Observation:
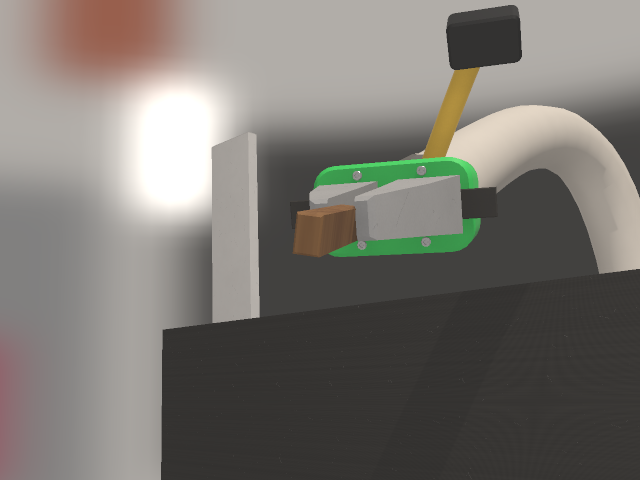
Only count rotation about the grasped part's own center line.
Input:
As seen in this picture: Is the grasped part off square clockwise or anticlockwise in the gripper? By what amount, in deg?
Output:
Clockwise, 11°
